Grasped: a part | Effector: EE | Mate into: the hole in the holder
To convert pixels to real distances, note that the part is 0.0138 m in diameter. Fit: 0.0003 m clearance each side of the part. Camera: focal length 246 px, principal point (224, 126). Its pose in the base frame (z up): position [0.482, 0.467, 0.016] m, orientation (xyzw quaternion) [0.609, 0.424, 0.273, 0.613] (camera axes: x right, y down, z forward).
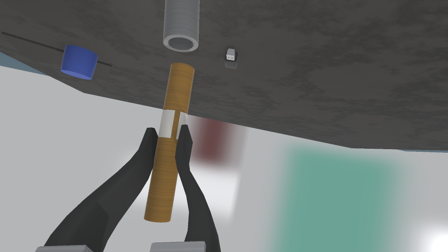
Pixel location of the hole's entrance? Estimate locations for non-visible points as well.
(180, 43)

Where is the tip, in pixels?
(182, 67)

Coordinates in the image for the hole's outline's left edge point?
(168, 42)

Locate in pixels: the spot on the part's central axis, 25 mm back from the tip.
(175, 109)

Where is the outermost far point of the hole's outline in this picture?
(180, 49)

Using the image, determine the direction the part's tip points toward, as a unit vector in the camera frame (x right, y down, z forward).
[0.13, -0.98, 0.17]

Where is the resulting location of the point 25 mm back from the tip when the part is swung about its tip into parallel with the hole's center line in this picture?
(181, 109)

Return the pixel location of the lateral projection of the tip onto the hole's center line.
(180, 64)

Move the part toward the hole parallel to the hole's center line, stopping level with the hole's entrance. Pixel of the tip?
(183, 48)

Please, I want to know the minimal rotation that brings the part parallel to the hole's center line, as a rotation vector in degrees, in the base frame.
[-6, 3, 0]

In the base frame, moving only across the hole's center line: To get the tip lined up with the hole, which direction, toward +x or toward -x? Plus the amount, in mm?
5 mm -x

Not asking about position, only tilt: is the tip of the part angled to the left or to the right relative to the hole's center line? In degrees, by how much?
6.8° right

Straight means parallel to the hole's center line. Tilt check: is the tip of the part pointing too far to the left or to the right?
right

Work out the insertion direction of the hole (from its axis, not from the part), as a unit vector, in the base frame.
[-0.03, -0.19, -0.98]

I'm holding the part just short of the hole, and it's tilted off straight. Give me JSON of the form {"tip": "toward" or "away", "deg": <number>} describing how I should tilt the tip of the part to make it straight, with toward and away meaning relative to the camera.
{"tip": "away", "deg": 1.6}

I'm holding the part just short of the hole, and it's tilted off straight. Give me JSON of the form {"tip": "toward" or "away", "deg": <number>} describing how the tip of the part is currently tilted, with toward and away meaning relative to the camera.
{"tip": "toward", "deg": 1.6}

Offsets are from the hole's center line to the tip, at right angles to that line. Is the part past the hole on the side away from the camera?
Yes

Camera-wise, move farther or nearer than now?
Nearer

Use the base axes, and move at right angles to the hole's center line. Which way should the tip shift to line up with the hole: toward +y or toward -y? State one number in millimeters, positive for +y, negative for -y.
2
